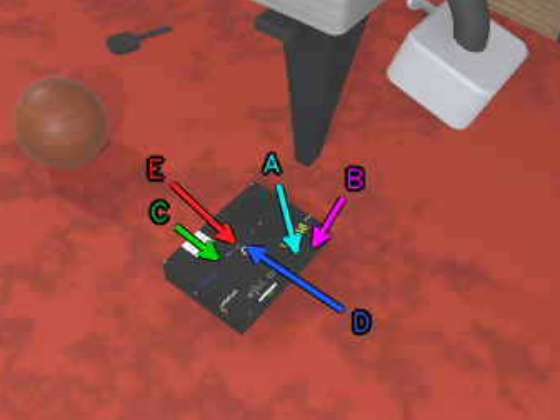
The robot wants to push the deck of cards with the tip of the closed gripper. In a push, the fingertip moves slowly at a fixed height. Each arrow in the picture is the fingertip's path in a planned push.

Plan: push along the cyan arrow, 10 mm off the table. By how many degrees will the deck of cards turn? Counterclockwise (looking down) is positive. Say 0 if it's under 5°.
-24
